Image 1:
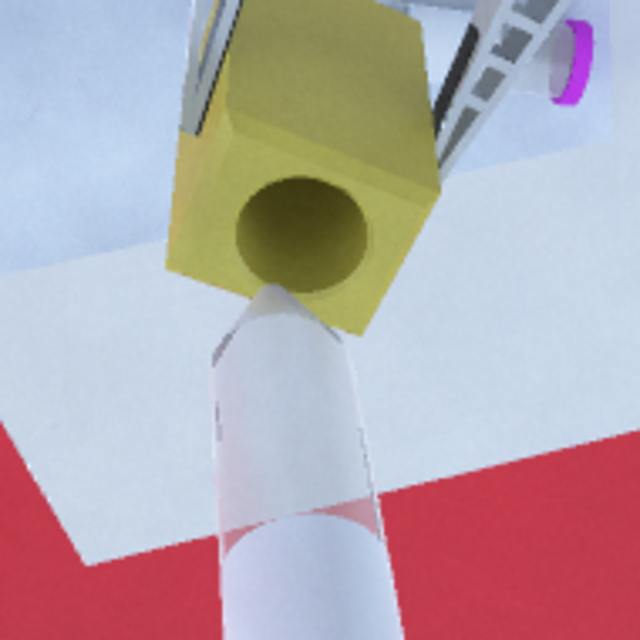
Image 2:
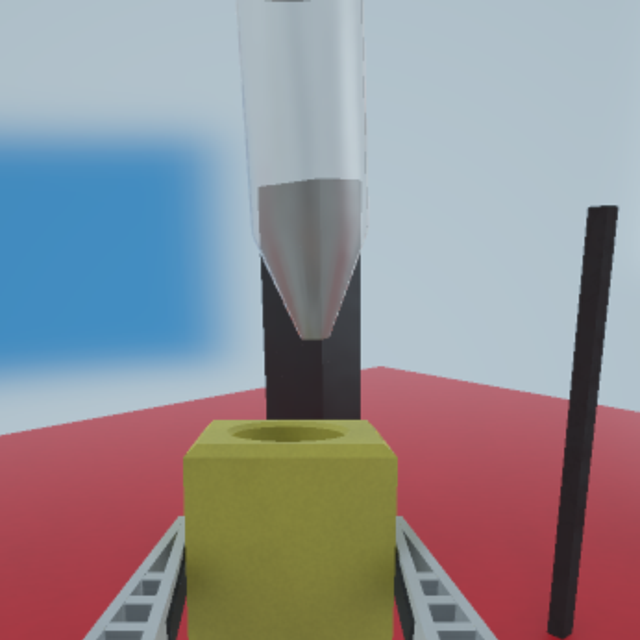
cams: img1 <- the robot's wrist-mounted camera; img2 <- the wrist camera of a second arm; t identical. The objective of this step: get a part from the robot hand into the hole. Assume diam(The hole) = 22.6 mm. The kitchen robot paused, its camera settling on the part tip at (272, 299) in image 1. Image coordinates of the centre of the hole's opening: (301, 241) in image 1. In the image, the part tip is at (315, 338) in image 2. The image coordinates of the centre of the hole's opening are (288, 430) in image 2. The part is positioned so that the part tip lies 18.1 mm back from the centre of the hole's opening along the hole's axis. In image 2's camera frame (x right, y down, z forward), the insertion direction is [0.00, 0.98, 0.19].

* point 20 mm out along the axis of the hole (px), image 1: (302, 317)
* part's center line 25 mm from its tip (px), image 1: (284, 399)
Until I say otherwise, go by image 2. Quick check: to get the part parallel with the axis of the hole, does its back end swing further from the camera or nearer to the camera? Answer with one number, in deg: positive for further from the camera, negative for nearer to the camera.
5
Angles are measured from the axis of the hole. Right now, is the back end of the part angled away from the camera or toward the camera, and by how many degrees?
Toward the camera, 5 degrees
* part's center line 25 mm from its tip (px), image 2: (308, 200)
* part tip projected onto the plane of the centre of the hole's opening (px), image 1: (273, 230)
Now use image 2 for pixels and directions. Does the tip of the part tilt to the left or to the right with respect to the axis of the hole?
right
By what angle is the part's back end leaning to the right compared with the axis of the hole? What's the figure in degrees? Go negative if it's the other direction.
-3
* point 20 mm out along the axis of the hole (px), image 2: (288, 328)
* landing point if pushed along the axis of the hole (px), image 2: (314, 430)
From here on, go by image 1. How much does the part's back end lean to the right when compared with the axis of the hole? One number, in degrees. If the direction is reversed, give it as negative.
5
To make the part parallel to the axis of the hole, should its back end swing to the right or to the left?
left
